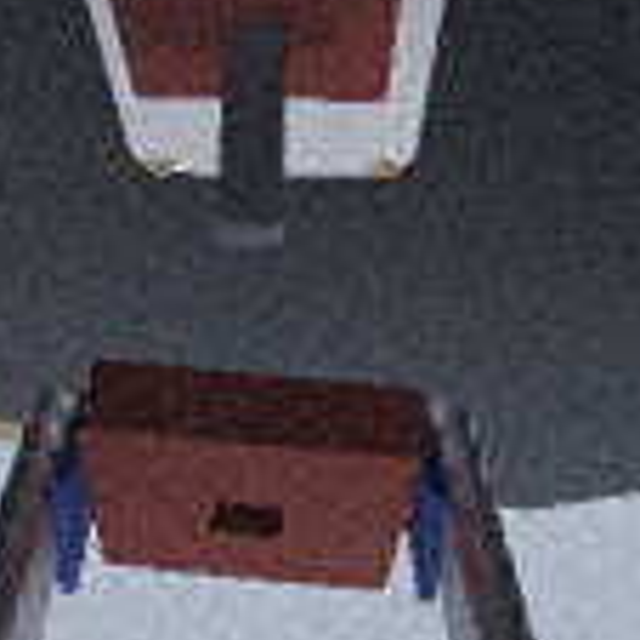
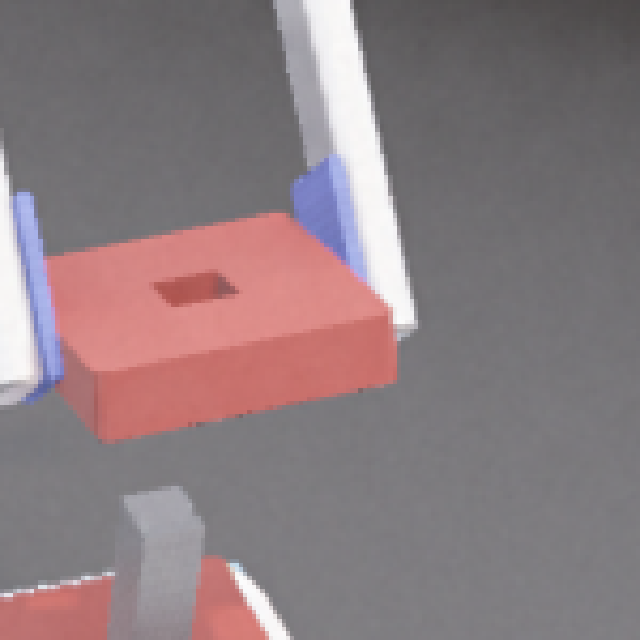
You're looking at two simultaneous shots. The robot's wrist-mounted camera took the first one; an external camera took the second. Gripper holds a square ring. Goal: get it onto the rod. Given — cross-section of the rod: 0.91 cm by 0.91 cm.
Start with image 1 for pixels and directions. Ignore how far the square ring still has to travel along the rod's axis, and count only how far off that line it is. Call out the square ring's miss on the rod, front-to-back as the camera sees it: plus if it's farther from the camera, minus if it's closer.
+3.7 mm

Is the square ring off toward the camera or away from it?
away

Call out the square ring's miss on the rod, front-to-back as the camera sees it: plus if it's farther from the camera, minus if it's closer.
+3.7 mm

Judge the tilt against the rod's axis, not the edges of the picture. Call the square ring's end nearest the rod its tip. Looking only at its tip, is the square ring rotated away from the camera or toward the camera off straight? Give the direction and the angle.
Away from the camera, 17°

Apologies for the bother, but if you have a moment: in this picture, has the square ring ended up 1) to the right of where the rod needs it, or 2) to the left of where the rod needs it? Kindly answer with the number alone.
1

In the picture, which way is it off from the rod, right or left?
right

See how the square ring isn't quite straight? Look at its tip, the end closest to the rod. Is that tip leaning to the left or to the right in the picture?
Right

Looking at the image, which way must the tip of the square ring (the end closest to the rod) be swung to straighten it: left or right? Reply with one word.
left

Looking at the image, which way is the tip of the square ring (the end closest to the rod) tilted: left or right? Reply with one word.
right

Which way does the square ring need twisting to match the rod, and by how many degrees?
Counterclockwise, 3°

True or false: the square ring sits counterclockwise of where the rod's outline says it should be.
False.
